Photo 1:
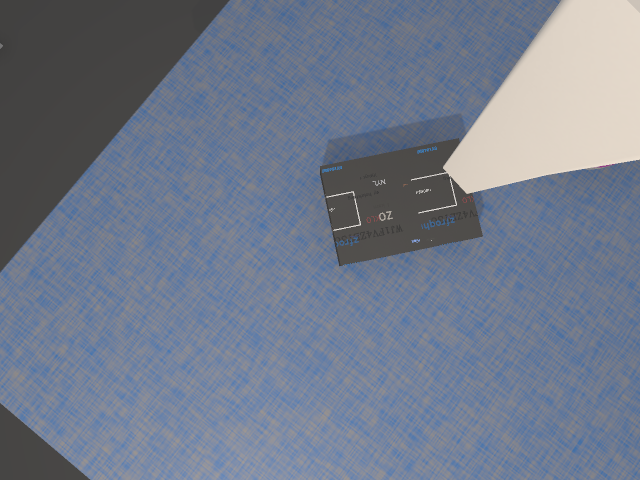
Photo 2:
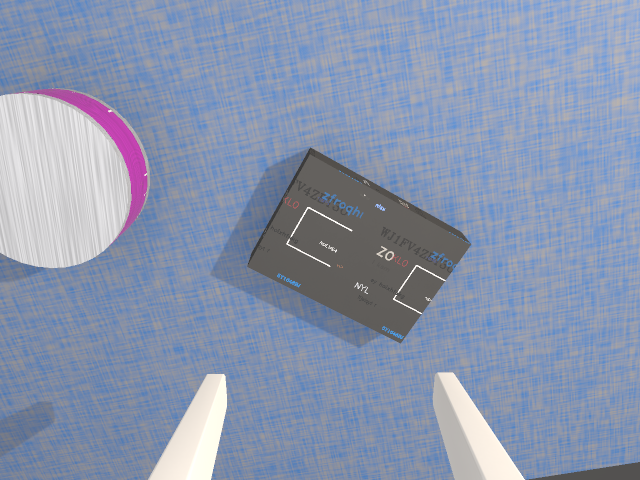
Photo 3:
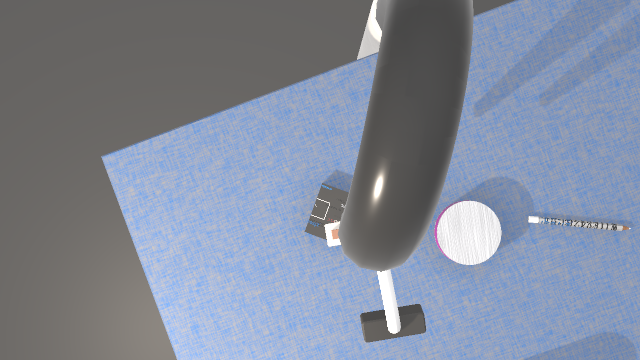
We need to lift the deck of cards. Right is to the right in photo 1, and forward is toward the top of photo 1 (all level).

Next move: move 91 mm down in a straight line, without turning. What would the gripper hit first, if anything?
Nothing
